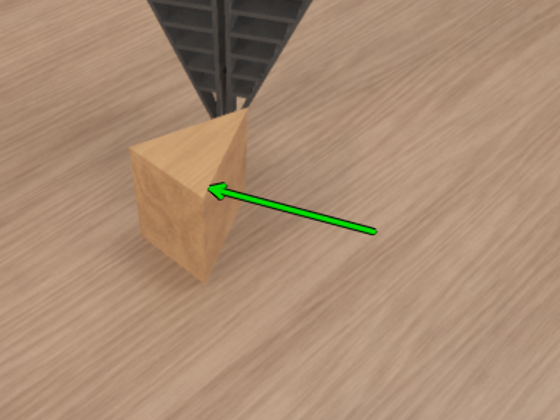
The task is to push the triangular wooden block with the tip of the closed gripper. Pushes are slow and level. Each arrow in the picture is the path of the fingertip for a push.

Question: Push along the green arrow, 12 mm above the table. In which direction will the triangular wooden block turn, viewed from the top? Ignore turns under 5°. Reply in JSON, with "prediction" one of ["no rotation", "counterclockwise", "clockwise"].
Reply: {"prediction": "counterclockwise"}
